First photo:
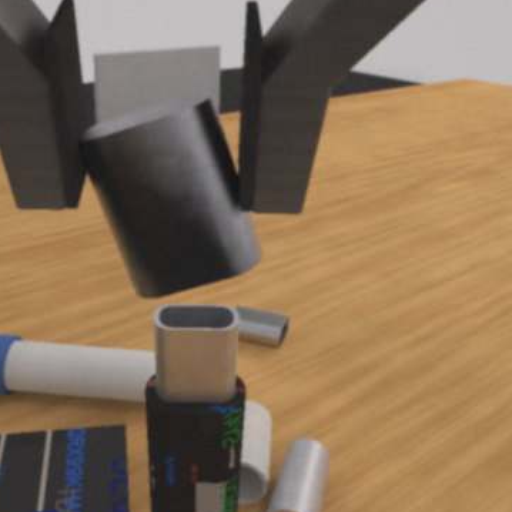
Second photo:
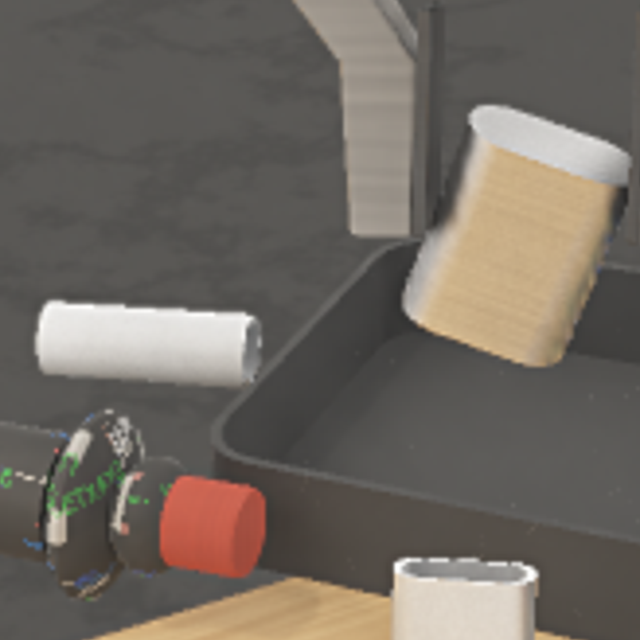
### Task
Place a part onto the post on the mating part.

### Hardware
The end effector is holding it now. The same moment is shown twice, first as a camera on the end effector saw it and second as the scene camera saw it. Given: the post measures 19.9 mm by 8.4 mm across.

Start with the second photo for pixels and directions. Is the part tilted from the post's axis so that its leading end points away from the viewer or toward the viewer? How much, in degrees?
15 degrees away
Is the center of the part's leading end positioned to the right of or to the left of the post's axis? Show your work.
Leading end at (482, 326), post at (464, 570)
Gap along the axis ≈ 29.9 mm
Pushed straight on, it lands at (476, 522)
Its miss has a component of 11.2 px to the right
Scale that way ≈ 7.03 px/mm
Offset = 11.2 / 7.03 = 1.6 mm
Answer: Right
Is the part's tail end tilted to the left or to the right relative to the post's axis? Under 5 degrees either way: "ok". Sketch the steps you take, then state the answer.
Leading end at (482, 326)
30 mm back along its center line: (553, 146)
If it were straight, that would be at (487, 118)
The difference has a component of 66.5 px to the right
At about 7.37 px/mm, that's 66.5 / 7.37 = 9.0 mm
Its tail end leans asin(9.0 / 30) = 17° that way, so its leading end points to the left
Answer: Right
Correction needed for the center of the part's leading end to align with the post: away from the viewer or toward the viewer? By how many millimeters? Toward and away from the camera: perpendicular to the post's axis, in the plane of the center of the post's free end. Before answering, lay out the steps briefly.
The second photo: leading end at (482, 326), post at (464, 570)
The first photo: leading end at (199, 271), post at (196, 316)
Let g be the gap along the axis, d the offset away from the second photo's camera, and s the offset to the right in the second photo
s ≈ 1.6 mm
In the second photo it looks 35.0 mm out along the axis: 0.93 g + 0.36 d = 35.0
In the first photo it looks 8.0 mm out along the axis: 0.73 g - 0.68 d - 0.07 s = 8.0
Solving: g = 29.8 mm, d = 20.1 mm
Answer: 20.1 mm toward
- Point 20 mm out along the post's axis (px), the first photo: (197, 248)
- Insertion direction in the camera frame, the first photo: [-0.02, 0.84, 0.54]
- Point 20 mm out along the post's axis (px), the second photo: (467, 434)
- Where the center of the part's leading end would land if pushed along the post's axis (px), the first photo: (197, 384)
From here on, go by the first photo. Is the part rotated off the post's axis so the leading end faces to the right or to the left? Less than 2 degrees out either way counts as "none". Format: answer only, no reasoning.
Right
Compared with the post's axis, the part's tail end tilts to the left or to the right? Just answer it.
Left
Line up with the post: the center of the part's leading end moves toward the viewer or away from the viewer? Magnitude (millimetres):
20.0 mm away
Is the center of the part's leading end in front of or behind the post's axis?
In front
